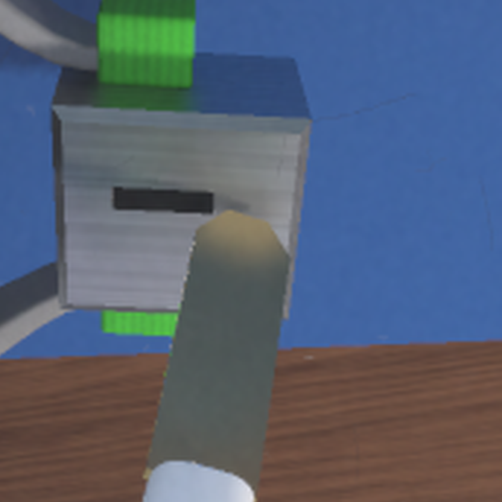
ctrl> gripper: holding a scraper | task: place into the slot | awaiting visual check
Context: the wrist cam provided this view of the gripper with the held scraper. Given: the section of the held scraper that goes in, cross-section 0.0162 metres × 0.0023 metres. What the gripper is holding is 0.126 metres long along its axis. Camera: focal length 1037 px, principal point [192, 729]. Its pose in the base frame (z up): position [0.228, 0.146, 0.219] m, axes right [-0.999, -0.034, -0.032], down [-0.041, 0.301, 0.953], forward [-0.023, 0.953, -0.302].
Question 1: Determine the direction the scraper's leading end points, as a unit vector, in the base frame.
[-0.11, 0.19, -0.97]

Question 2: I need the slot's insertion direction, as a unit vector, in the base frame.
[0.02, 0.45, -0.89]

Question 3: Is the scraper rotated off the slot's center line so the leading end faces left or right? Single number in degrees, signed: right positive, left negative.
8.9

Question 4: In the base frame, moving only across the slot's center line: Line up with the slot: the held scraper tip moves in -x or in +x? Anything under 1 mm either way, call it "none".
+x

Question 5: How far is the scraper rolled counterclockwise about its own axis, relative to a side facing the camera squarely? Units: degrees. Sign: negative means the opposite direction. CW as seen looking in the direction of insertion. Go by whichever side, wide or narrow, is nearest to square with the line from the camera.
-7.5

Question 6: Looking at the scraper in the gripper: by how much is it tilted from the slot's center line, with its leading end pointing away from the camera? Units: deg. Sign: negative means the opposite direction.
-14.9

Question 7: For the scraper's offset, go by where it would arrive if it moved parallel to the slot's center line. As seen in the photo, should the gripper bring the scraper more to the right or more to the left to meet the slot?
It should bring it more to the left.

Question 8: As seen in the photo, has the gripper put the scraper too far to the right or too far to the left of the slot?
It has put it too far to the right.

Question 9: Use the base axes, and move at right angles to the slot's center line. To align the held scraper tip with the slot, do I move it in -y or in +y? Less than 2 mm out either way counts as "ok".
ok

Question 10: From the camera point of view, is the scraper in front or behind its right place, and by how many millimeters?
Behind, 2.5 mm

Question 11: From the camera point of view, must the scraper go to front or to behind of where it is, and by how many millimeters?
To front, 2.5 mm

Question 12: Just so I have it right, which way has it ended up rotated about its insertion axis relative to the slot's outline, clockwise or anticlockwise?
Clockwise

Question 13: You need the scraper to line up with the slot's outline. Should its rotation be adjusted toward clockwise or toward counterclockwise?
It should be adjusted toward counterclockwise.

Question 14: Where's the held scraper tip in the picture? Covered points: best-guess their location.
[247, 218]

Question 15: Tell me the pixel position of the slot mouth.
[163, 200]

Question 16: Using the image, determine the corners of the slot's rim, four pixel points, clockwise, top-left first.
[111, 186], [214, 192], [213, 214], [111, 209]

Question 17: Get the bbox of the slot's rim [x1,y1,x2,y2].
[111, 186, 214, 214]

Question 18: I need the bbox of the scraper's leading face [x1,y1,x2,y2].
[227, 209, 268, 227]

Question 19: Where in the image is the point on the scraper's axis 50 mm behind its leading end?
[209, 432]

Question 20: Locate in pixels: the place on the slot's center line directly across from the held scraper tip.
[162, 207]

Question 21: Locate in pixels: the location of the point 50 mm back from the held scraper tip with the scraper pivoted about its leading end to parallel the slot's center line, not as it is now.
[263, 354]

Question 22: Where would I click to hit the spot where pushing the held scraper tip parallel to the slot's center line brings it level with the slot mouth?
[246, 211]
